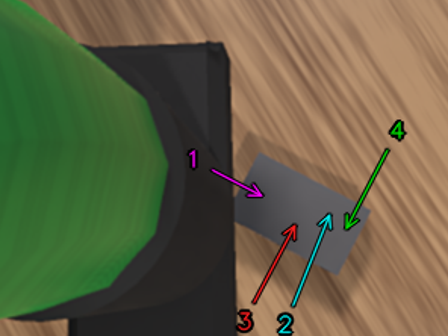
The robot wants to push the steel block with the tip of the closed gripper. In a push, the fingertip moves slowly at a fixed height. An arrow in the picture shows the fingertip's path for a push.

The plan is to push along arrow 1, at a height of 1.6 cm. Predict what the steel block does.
It slides along with almost no turn.
